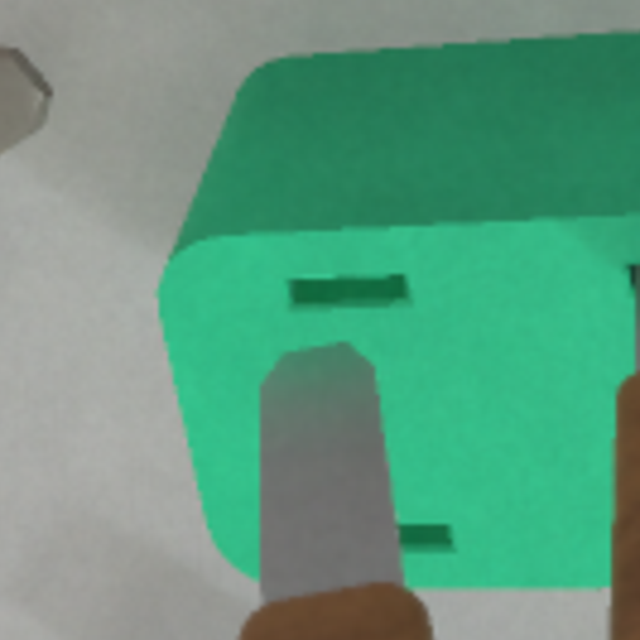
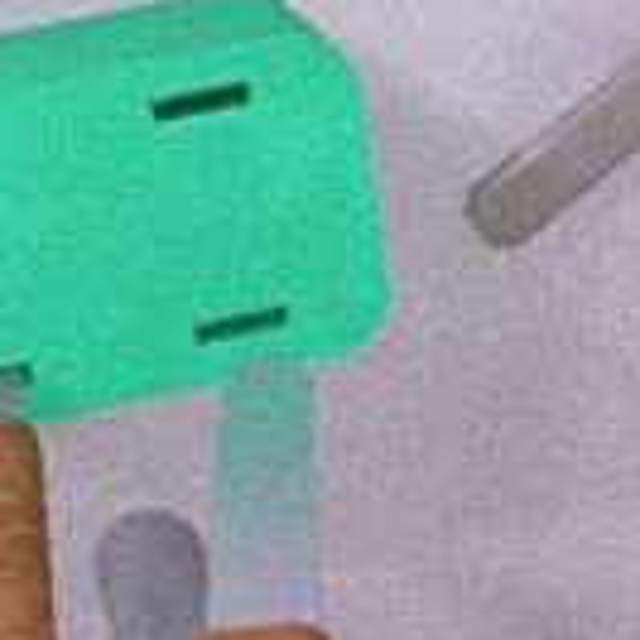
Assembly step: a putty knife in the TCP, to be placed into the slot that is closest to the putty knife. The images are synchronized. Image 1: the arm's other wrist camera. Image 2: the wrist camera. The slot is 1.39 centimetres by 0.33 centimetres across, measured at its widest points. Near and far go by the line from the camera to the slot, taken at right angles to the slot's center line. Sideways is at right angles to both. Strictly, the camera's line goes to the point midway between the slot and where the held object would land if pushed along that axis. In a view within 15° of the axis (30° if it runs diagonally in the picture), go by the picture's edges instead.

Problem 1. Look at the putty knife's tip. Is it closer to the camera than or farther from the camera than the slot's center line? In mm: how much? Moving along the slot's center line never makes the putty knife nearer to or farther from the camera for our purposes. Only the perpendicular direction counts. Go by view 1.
Farther, 0.5 mm
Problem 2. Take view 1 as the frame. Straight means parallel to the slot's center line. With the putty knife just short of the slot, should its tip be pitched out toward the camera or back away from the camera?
Out toward the camera
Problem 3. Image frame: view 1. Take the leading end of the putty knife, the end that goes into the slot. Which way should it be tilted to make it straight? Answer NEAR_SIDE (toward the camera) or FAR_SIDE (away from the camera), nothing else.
NEAR_SIDE
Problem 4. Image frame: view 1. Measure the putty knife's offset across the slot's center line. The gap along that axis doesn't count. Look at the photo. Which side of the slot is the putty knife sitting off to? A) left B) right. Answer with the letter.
A
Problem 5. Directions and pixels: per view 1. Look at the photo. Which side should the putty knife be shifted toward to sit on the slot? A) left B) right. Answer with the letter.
B
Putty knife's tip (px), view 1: (315, 350)
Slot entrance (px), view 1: (346, 292)
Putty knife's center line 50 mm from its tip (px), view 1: (335, 609)
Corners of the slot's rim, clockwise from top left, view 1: (285, 282), (403, 277), (407, 301), (290, 306)
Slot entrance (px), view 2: (242, 327)
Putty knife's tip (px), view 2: (267, 355)
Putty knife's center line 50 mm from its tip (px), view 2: (263, 618)
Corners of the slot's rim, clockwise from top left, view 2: (195, 327), (285, 307), (289, 327), (199, 347)
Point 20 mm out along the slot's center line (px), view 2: (267, 383)
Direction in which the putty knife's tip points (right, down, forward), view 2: [0.06, -0.48, 0.88]
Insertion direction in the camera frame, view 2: [-0.13, -0.29, 0.95]
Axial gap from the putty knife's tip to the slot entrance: 11.1 mm
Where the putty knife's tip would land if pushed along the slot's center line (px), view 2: (254, 325)
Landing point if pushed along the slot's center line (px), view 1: (331, 291)
